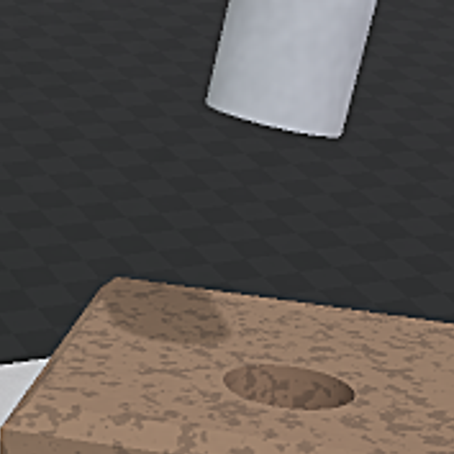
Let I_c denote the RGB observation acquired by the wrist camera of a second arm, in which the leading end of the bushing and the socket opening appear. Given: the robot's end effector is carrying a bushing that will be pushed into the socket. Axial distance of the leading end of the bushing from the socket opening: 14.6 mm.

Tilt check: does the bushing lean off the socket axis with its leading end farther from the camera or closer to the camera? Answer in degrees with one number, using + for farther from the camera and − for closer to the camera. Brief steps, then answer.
If it were straight, the bushing would be seen about 80° from end-on
It's seen about 84° from end-on
Its tail end leans 84 - 80 = 4° farther from the camera, so its leading end points closer to the camera
Final answer: -4
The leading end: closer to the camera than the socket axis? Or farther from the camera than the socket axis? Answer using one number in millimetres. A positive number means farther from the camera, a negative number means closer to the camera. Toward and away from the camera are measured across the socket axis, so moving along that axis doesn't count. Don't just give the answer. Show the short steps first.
Leading end at (273,118), socket at (288,386)
Gap along the axis ≈ 14.6 mm
Pushed straight in, it lands at (238,390)
Its miss has a component of 9.8 px closer to the camera
Scale that way ≈ 5.78 px/mm
Offset = 9.8 / 5.78 = 1.7 mm
Final answer: -1.7
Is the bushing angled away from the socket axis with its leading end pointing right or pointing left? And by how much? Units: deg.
left, 7 degrees
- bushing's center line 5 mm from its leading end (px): (298,17)
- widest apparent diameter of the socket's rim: 132 px
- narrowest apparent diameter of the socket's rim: 42 px
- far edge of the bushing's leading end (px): (275,111)
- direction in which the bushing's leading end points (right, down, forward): [-0.22, 0.89, 0.39]
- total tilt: 8 degrees
